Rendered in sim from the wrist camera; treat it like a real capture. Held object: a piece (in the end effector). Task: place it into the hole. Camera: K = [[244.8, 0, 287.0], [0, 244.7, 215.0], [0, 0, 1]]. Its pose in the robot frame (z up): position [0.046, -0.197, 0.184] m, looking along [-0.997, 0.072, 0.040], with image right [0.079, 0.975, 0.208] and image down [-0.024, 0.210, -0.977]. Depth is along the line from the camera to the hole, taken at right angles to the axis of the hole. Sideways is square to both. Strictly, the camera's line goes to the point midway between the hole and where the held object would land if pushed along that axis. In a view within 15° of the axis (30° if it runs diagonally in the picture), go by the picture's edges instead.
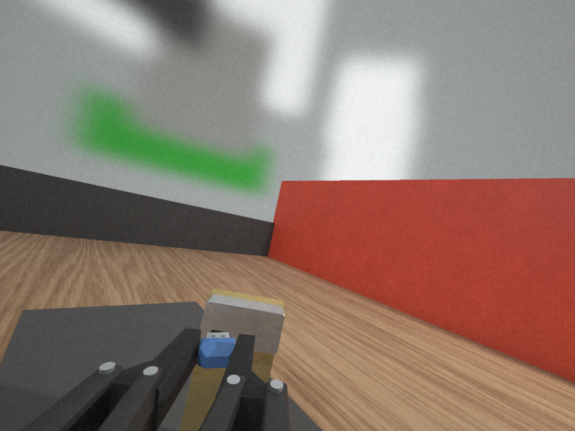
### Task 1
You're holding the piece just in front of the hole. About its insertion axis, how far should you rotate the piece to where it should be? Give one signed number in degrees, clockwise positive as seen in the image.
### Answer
+6°

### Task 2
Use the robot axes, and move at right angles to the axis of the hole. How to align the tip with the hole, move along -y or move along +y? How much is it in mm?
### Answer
-y, 1 mm

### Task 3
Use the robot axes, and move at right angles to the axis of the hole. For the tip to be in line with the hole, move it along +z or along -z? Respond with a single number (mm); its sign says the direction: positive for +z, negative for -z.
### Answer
-14

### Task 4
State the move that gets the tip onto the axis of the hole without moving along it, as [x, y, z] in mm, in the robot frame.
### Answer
[0.0, -1.1, -14.1]

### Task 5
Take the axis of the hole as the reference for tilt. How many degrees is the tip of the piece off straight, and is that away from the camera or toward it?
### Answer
7°, away from the camera

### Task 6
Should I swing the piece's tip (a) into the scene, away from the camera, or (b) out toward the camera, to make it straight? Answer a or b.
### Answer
b

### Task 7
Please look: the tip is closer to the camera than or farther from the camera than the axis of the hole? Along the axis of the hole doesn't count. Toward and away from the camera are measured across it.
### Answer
Closer
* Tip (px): (217, 336)
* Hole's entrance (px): (219, 334)
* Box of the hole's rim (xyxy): [210, 329, 229, 339]
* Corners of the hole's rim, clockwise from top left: (211, 329), (229, 332), (228, 339), (210, 336)
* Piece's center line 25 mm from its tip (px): (216, 357)
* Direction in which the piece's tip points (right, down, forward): [-0.26, 0.09, 0.96]
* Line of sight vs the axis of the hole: 26°
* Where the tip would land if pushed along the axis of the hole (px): (225, 314)
